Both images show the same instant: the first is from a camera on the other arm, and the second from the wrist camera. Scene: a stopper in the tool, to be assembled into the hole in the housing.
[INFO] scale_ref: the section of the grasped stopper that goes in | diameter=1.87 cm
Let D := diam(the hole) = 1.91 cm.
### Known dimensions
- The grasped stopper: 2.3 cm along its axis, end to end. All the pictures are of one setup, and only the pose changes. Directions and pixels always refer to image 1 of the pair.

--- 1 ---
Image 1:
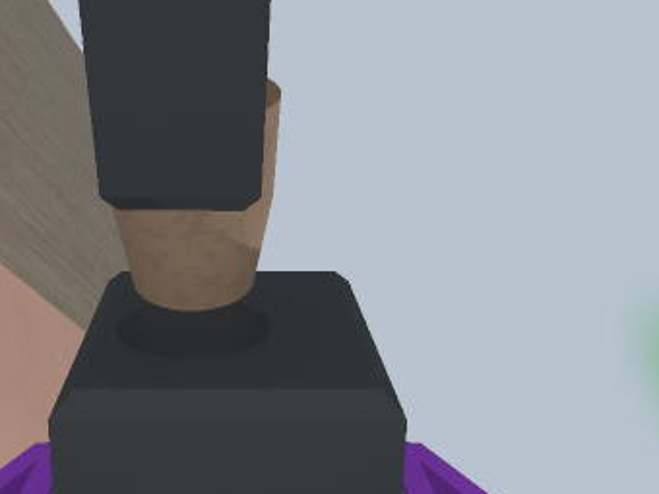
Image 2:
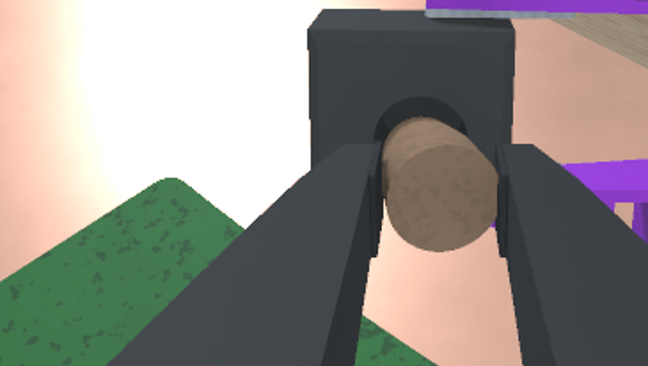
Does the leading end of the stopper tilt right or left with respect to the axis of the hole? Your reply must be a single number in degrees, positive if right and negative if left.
1

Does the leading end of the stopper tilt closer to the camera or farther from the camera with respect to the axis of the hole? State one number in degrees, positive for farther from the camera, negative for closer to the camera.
12

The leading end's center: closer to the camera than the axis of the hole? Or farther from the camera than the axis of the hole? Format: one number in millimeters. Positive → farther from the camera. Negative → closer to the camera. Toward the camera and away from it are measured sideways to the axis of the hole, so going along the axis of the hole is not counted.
0.1

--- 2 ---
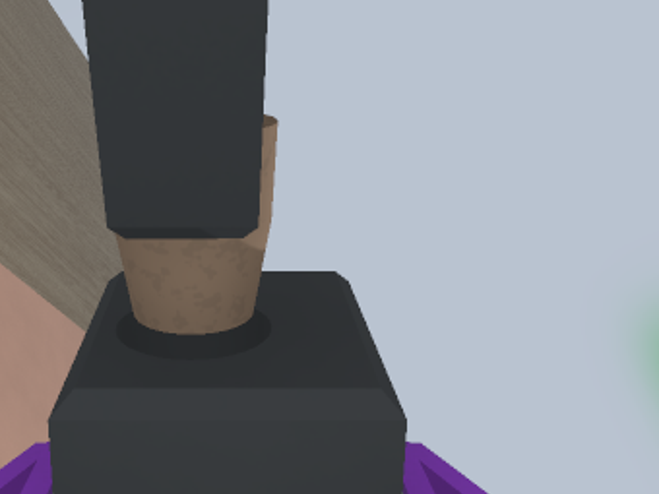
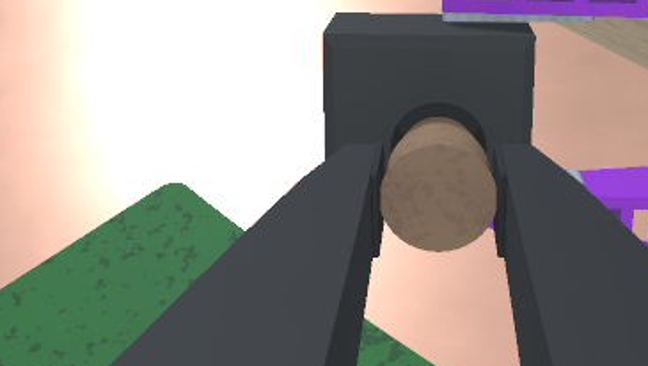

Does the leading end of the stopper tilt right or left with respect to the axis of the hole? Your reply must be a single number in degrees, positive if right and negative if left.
0

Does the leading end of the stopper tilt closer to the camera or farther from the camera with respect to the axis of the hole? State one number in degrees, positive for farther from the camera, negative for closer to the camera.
0

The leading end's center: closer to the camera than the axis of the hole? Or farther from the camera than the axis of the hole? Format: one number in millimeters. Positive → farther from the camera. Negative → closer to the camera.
0.0

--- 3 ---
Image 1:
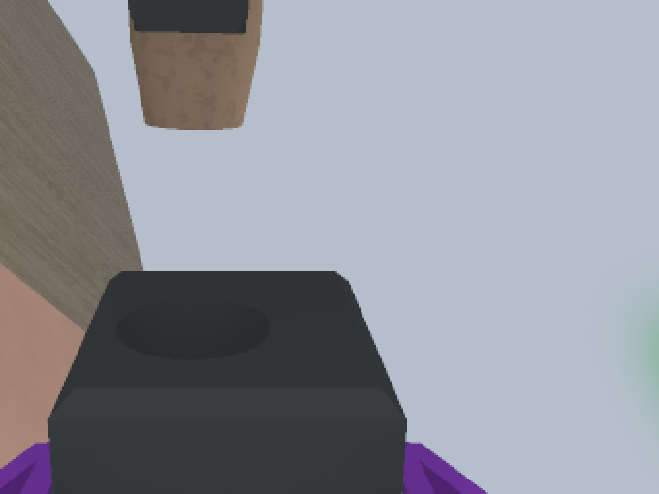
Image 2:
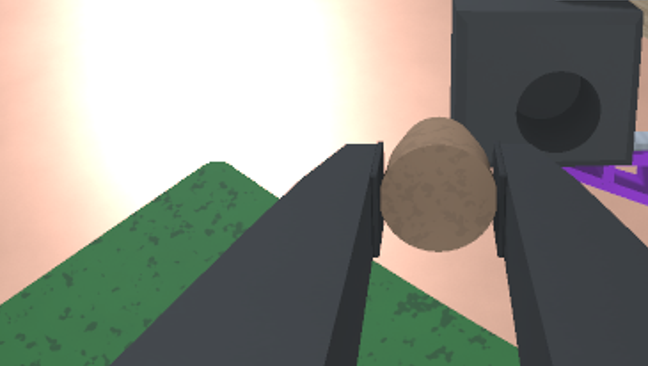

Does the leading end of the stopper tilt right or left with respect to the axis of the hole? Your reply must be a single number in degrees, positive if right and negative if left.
-1

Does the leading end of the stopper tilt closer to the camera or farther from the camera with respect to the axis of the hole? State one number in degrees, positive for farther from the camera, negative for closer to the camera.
-2

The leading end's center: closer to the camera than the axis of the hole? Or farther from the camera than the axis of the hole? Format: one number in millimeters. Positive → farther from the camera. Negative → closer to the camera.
27.2

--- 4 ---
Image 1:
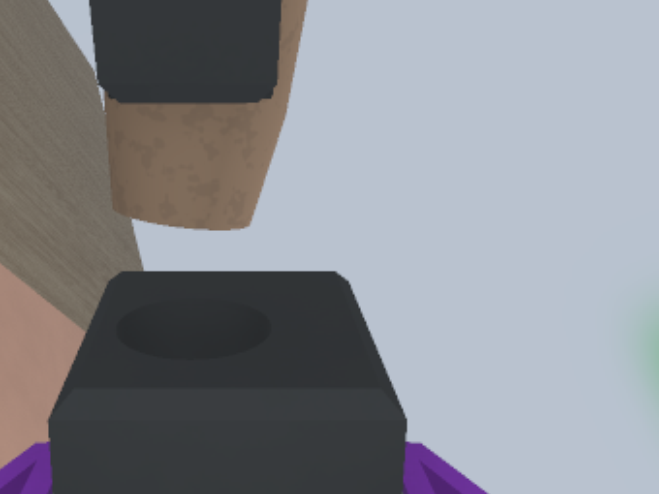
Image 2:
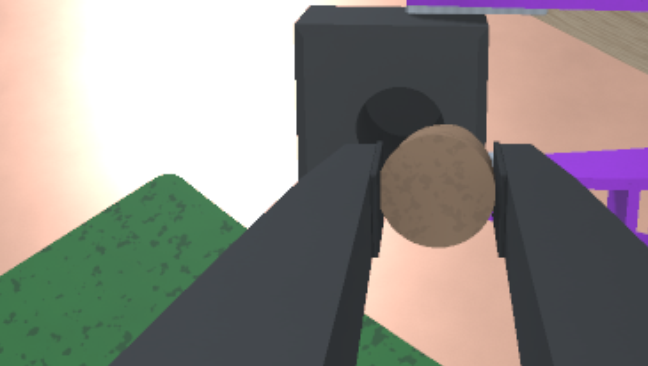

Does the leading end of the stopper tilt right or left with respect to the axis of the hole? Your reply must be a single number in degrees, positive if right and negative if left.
-8

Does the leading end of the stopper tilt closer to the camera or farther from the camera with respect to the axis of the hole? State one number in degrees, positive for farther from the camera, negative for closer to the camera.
-5

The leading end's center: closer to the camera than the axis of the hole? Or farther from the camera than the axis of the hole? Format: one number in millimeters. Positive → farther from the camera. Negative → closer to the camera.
-9.9

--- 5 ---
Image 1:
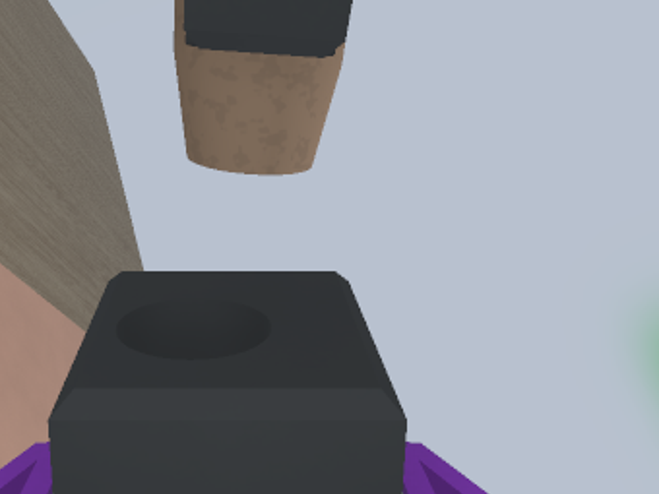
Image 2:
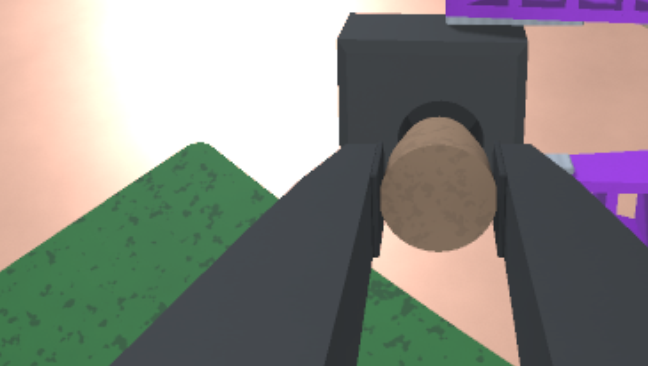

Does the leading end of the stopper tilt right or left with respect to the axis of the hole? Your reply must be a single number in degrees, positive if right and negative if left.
-4

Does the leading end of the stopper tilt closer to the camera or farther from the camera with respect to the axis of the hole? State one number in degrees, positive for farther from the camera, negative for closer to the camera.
1

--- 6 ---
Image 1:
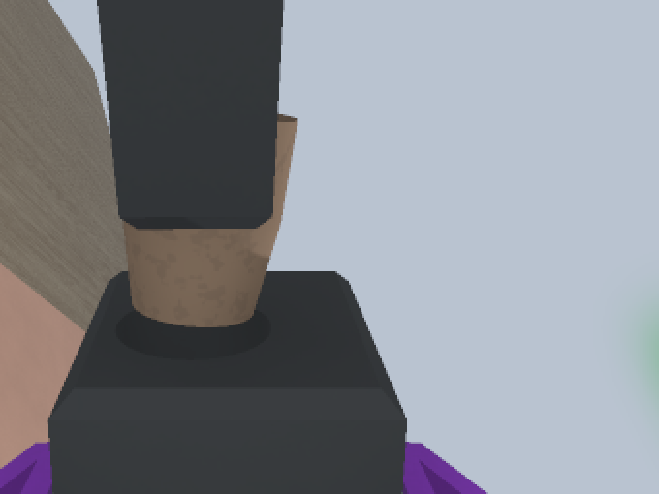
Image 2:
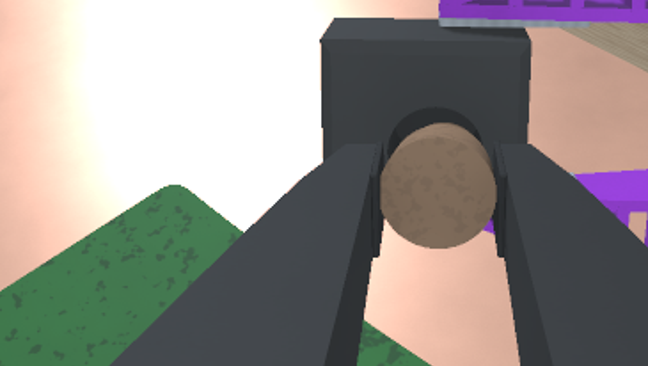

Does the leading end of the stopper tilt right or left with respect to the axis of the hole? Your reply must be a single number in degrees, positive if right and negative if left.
-6

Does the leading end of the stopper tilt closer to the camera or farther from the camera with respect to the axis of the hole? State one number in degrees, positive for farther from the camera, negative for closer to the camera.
-3

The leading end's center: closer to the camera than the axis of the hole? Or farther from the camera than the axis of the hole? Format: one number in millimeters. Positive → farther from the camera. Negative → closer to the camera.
-1.7
